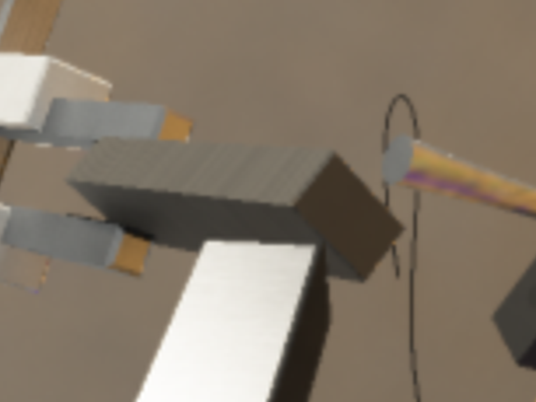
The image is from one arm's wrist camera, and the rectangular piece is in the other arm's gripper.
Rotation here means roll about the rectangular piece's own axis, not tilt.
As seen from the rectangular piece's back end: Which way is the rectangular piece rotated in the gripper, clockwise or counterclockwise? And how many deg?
counterclockwise, 21.9°
